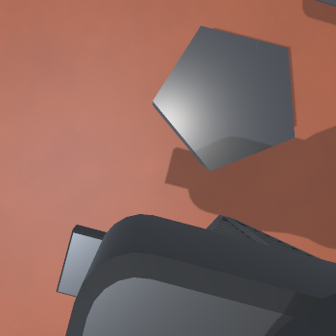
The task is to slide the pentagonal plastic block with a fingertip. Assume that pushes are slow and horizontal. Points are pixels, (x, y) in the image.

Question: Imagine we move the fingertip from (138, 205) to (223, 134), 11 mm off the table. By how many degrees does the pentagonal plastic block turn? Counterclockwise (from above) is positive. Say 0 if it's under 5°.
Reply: 28
